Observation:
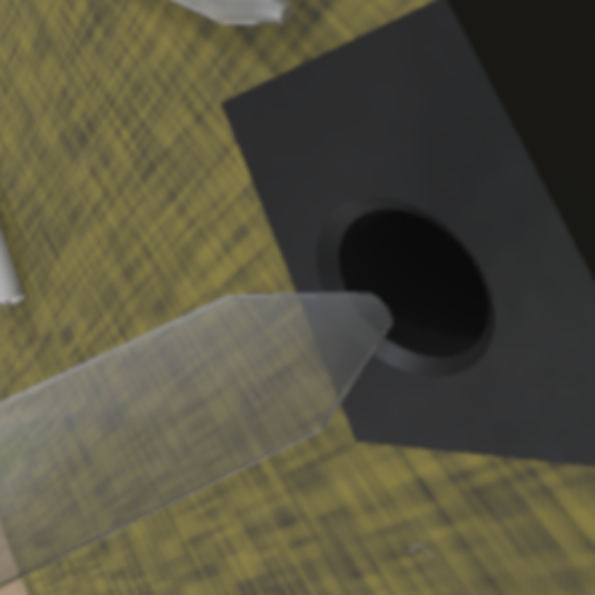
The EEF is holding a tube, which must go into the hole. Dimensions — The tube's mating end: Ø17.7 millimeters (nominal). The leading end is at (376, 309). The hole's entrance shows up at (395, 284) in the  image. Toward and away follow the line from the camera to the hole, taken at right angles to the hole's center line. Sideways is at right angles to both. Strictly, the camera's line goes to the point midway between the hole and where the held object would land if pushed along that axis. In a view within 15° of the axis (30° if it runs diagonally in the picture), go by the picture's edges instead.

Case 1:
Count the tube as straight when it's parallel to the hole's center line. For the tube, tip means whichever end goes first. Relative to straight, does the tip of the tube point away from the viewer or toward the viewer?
toward
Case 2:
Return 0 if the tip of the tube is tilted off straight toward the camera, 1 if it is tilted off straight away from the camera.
0
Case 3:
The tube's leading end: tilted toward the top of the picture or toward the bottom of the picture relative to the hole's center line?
Up
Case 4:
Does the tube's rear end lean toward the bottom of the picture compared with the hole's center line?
Yes
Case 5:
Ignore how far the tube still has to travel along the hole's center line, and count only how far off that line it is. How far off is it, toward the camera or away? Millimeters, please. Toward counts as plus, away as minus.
+2.7 mm
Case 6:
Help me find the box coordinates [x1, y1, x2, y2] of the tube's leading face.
[361, 293, 392, 325]
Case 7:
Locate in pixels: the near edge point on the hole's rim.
(462, 266)
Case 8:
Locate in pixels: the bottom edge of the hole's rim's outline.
(437, 360)
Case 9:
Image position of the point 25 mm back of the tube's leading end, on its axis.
(207, 390)
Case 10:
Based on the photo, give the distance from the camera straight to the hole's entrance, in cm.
13.2 cm
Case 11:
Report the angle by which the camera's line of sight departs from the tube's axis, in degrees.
59°
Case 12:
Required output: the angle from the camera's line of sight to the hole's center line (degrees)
42°
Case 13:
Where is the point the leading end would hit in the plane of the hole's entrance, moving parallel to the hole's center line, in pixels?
(422, 297)
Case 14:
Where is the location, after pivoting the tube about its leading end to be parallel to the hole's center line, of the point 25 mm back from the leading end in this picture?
(216, 351)
